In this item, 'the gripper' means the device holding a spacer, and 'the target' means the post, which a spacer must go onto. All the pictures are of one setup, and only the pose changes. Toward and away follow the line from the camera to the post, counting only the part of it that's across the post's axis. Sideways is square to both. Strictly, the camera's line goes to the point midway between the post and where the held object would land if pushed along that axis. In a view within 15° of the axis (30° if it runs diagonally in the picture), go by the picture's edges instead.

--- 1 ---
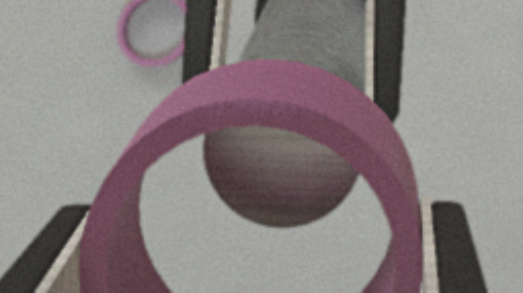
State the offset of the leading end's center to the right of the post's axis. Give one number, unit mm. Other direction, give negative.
0.0
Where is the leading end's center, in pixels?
(267, 208)
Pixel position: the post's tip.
(283, 149)

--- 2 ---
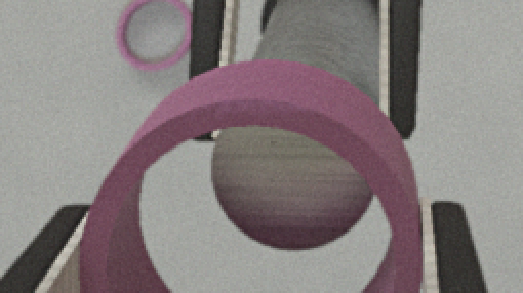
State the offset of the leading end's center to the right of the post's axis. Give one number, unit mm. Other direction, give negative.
-2.6
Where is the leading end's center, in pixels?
(267, 208)
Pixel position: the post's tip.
(295, 168)

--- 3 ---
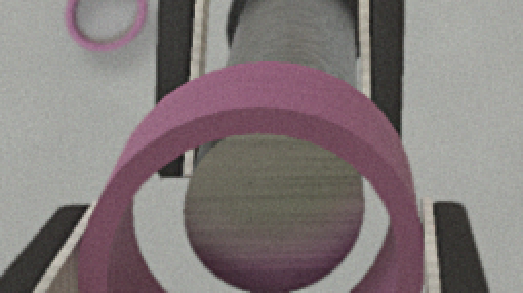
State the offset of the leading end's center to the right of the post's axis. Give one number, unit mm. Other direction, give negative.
-1.6
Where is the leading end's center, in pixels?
(263, 207)
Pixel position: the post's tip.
(274, 209)

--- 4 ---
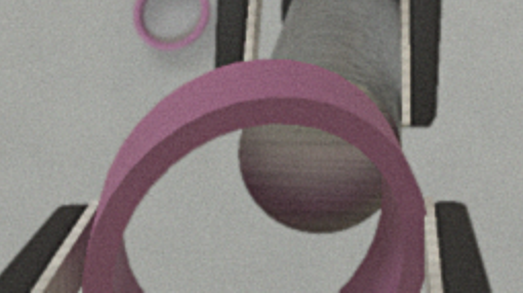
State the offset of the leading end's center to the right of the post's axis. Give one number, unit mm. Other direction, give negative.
-7.1
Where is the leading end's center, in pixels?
(257, 208)
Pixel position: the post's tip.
(320, 154)

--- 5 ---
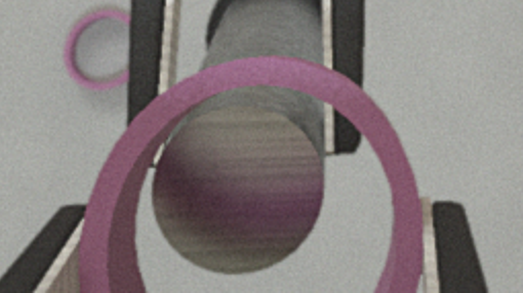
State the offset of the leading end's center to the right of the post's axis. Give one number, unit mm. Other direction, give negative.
4.5
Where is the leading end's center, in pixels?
(265, 216)
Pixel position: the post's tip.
(238, 190)

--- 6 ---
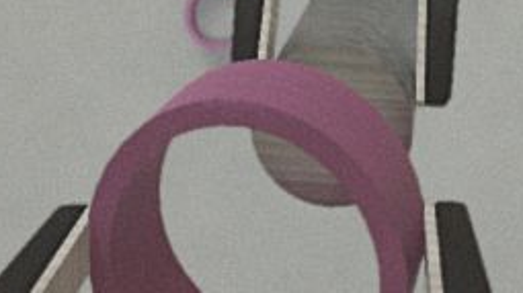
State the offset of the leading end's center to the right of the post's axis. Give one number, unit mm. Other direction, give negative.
-3.3
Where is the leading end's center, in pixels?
(276, 208)
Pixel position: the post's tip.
(331, 126)

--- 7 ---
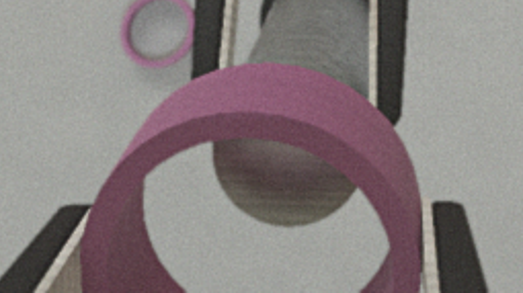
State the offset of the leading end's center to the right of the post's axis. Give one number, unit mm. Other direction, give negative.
-0.9
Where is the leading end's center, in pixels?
(269, 206)
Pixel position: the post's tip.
(289, 151)

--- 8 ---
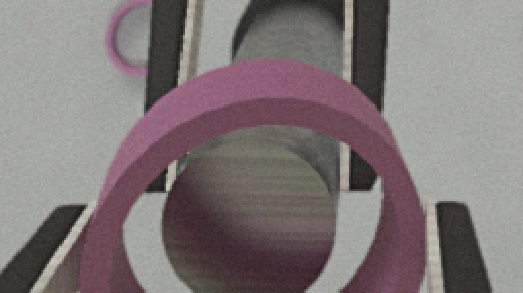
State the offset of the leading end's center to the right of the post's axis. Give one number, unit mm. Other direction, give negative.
0.4
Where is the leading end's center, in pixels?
(257, 208)
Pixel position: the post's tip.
(248, 226)
